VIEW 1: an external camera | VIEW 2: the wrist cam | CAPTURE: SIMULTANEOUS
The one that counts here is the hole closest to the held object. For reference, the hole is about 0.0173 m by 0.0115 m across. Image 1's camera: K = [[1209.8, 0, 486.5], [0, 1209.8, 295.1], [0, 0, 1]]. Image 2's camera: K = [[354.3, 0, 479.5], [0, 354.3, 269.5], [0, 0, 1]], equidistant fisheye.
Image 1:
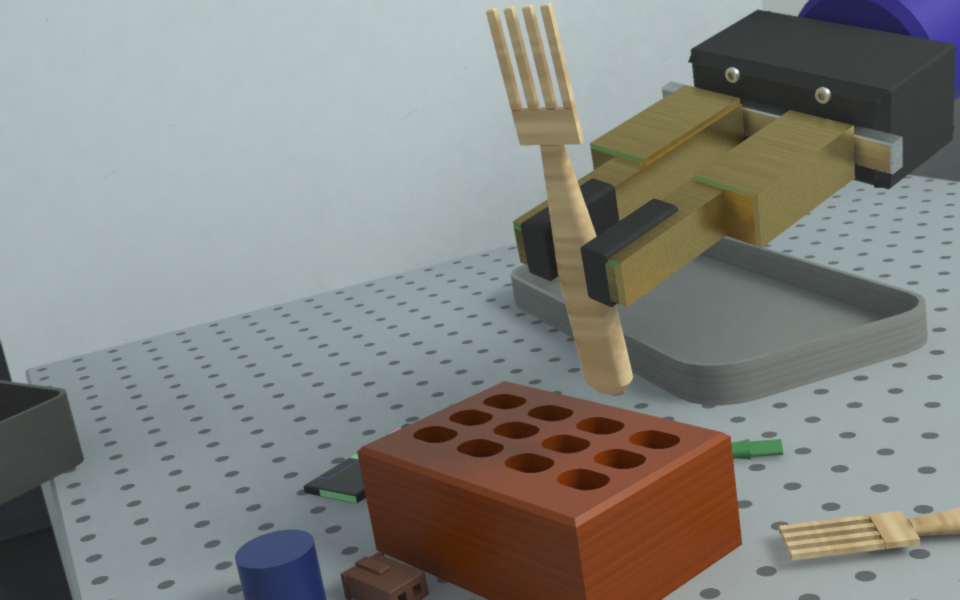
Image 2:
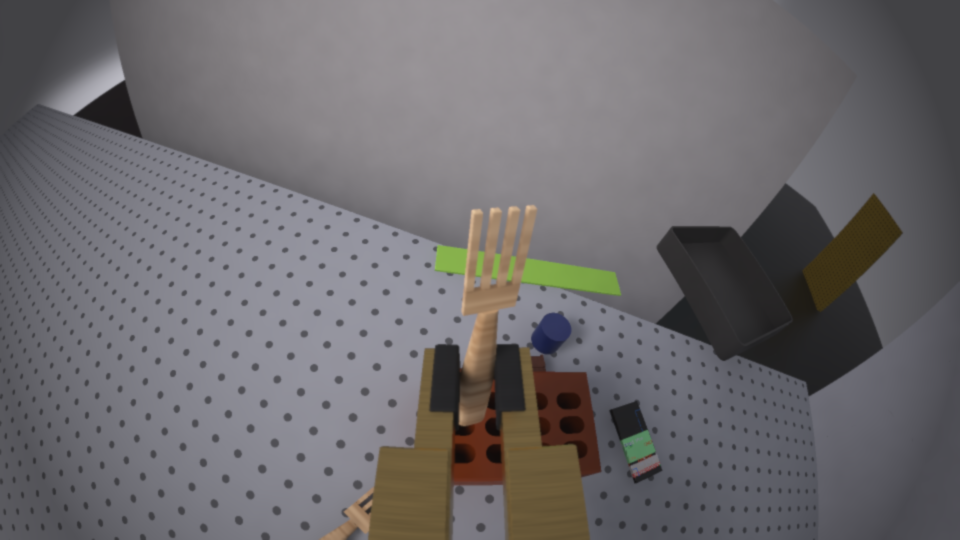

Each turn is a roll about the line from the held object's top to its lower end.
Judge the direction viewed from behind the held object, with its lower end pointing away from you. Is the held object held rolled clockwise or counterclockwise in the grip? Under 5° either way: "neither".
Counterclockwise
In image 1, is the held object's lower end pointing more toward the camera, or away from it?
Away
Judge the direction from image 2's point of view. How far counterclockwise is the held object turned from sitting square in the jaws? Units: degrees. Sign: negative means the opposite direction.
19.0
